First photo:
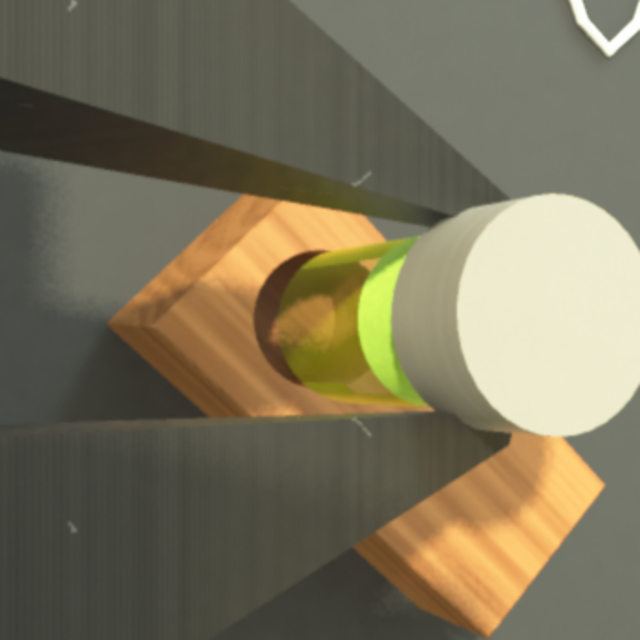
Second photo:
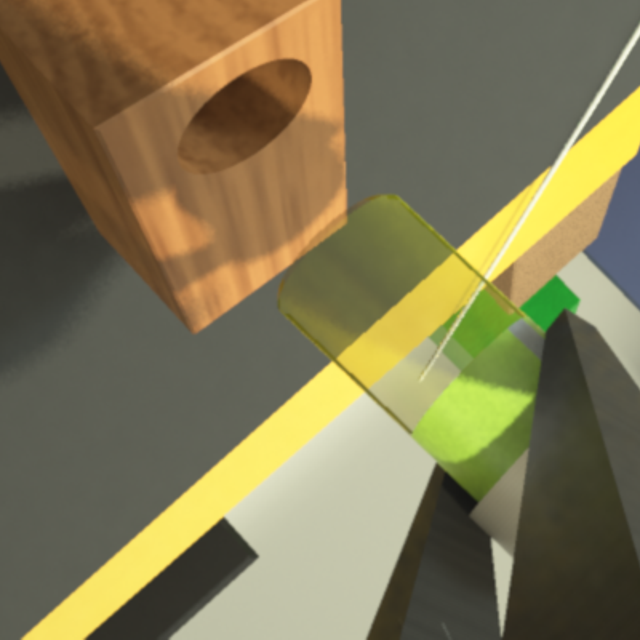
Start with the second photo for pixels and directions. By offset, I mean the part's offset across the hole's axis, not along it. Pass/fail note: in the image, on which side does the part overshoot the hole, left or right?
Left
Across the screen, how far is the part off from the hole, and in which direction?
3.1 mm to the left
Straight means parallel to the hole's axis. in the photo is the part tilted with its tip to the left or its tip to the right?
left
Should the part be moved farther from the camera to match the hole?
Yes
